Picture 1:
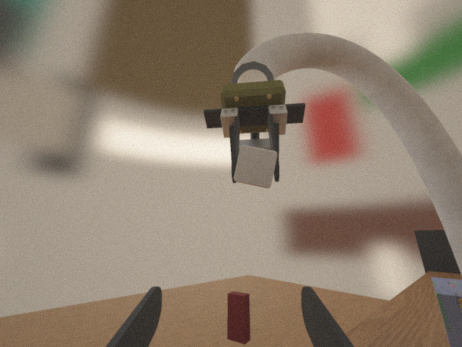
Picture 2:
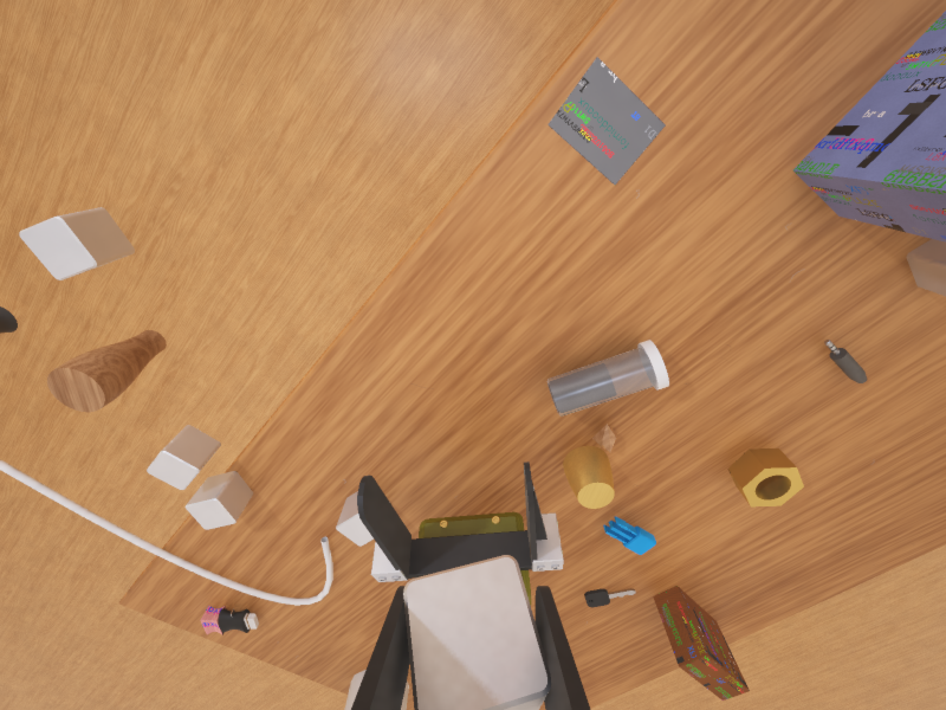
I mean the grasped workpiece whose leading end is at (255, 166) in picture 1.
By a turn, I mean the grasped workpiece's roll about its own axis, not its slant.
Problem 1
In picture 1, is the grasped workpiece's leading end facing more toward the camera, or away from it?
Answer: Toward
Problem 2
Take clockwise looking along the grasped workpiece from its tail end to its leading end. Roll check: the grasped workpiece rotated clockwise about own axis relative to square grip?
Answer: No
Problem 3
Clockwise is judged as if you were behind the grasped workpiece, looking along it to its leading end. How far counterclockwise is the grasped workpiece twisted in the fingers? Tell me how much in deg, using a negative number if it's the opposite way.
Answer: 13
